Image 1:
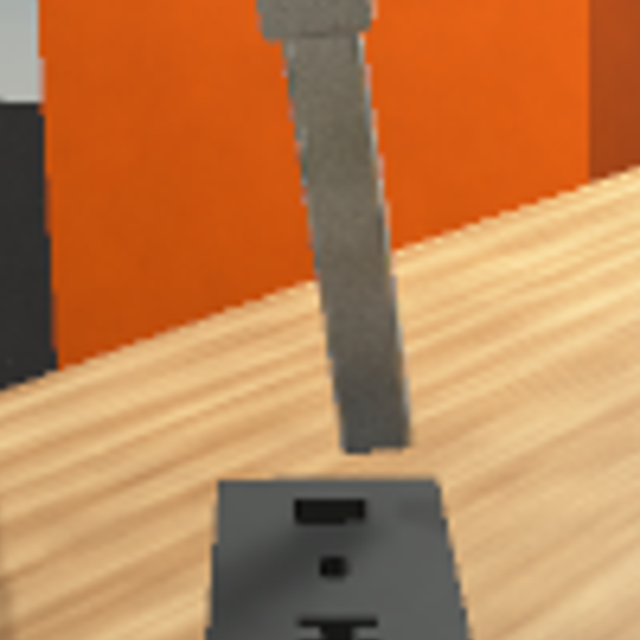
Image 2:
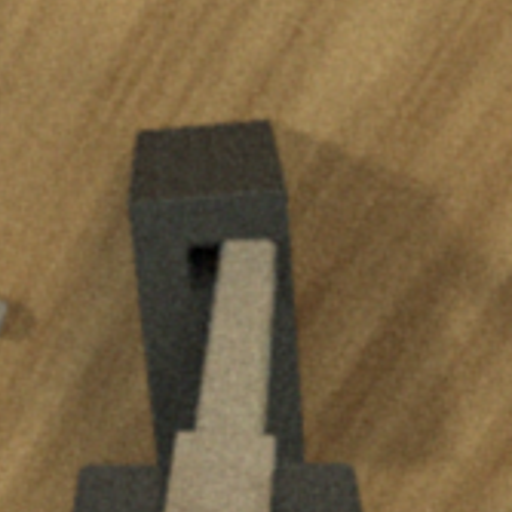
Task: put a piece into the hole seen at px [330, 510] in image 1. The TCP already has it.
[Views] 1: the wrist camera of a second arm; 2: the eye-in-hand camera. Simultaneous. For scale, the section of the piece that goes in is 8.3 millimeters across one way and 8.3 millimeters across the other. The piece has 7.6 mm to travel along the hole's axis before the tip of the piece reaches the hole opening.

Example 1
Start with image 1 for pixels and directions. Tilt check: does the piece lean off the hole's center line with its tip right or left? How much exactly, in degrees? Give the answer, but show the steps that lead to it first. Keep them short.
Tip at (377, 436)
30 mm back along its center line: (343, 188)
If it were straight, that would be at (374, 177)
The difference has a component of 30.7 px left
At about 9.13 px/mm, that's 30.7 / 9.13 = 3.4 mm
Its rear end leans asin(3.4 / 30) = 7° that way, so its tip points right
Answer: right, 7°
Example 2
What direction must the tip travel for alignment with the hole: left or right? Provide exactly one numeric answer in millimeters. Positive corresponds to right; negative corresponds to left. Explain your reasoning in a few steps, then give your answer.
Tip at (377, 436), hole at (330, 510)
Gap along the axis ≈ 7.6 mm
Pushed straight in, it lands at (378, 499)
Its miss has a component of 48.0 px right
Scale that way ≈ 8.74 px/mm
Offset = 48.0 / 8.74 = 5.5 mm
Answer: -5.5
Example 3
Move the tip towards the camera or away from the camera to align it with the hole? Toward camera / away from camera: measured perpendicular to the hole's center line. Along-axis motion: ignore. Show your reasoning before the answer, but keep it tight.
Image 1: tip at (377, 436), hole at (330, 510)
Image 2: tip at (248, 263), hole at (213, 267)
Let g be the gap along the axis, d the offset away from image 1's camera, and s the offset to the right in image 1
s ≈ 5.5 mm
In image 1 it looks 8.4 mm out along the axis: 0.94 g + 0.33 d = 8.4
In image 2 it looks -0.3 mm out along the axis: 0.4 g - 0.92 d = -0.3
Solving: g = 7.7 mm, d = 3.7 mm
Answer: towards
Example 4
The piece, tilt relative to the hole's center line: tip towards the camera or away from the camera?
away
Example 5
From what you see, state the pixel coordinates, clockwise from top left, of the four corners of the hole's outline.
(292, 499), (367, 497), (369, 522), (293, 524)
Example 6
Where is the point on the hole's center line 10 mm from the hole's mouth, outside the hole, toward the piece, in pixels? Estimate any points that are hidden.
(329, 426)
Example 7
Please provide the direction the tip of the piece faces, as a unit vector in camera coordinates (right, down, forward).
[0.17, 0.86, 0.48]
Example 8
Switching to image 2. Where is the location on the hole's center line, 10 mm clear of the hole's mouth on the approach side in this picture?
(215, 292)
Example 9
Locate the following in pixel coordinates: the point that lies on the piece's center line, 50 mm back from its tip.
(226, 474)
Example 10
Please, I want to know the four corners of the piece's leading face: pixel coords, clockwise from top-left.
(222, 240), (274, 241), (274, 286), (222, 284)
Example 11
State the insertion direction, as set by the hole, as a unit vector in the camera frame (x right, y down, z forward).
[0.01, -0.32, 0.95]
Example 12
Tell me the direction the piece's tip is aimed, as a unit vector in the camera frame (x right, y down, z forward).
[0.11, -0.45, 0.89]
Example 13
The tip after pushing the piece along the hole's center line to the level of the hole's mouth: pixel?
(245, 244)
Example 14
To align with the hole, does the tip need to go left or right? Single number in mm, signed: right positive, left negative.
-5.6
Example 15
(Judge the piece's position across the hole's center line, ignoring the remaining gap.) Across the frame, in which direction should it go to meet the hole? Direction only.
left
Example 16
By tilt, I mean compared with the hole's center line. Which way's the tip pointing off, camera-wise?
Toward the camera.
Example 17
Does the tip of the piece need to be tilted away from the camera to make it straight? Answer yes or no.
yes
